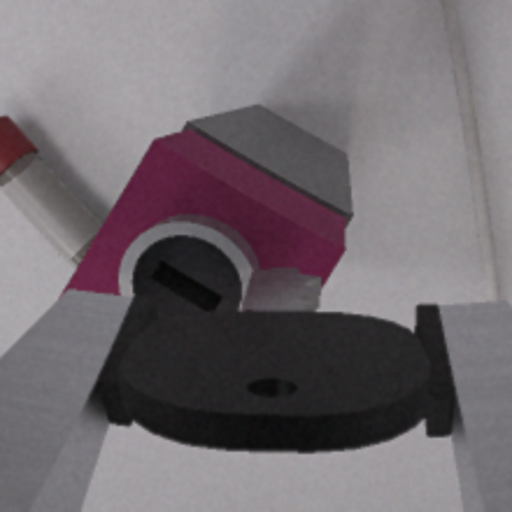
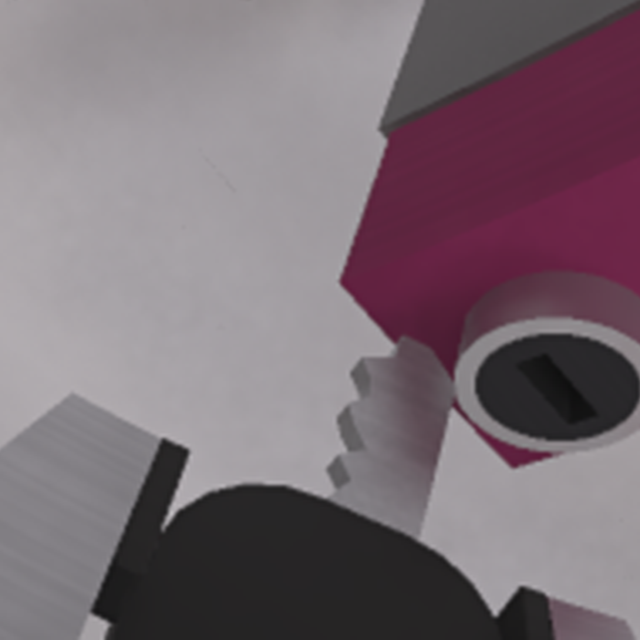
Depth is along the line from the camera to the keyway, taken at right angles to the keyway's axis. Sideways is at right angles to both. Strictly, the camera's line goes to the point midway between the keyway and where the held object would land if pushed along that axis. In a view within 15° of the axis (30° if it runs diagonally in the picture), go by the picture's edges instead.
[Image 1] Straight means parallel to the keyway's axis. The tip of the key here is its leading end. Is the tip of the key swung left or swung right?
It's swung left.

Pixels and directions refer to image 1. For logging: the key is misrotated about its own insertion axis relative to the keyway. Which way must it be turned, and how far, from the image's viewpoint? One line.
clockwise 30 degrees

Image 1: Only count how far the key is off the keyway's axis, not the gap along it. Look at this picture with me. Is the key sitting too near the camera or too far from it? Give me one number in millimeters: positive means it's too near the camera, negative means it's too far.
+8.1 mm

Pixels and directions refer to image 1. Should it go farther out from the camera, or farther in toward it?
Farther out from the camera, 8.1 mm.

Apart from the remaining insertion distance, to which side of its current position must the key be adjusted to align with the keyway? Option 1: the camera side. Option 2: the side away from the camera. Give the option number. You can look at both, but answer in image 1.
2

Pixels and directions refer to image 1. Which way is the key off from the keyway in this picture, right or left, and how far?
Right, 10.9 mm
